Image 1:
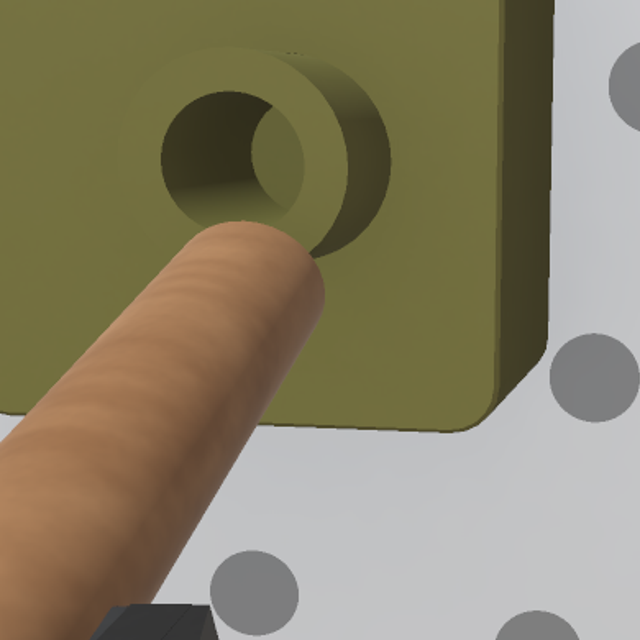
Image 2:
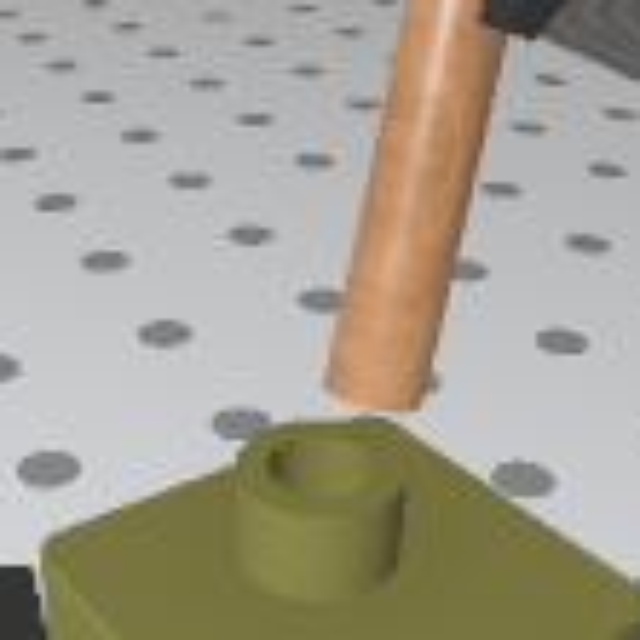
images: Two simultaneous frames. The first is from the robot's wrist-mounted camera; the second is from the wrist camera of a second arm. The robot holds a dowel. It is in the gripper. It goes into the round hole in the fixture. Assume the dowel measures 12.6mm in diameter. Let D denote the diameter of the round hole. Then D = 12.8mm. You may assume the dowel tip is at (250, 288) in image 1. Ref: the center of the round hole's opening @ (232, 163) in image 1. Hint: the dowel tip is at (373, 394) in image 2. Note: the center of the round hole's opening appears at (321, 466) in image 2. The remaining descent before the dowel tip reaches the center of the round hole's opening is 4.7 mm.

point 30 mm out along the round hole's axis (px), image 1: (37, 184)
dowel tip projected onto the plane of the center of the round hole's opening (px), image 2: (370, 425)
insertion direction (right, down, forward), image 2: [-0.03, 0.91, 0.42]
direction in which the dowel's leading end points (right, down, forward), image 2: [-0.20, 0.96, 0.19]
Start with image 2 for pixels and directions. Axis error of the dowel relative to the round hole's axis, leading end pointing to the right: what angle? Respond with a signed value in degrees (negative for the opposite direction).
-9
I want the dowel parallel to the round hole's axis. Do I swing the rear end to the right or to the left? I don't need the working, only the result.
left
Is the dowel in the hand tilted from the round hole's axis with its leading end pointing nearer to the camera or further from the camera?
nearer
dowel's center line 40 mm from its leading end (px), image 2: (444, 76)
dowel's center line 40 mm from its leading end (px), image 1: (36, 574)
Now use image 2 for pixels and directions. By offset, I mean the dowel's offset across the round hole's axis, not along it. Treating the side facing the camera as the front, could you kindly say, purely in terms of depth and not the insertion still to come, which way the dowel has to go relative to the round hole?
Toward the front
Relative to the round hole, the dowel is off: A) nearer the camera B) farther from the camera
B
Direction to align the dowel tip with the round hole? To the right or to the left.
left
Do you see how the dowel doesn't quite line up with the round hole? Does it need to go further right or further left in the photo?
It needs to go further left.
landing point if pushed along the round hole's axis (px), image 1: (271, 281)
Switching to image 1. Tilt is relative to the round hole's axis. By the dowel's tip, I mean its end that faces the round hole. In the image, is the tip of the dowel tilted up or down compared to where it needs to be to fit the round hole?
up
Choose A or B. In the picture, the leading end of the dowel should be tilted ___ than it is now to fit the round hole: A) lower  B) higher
A
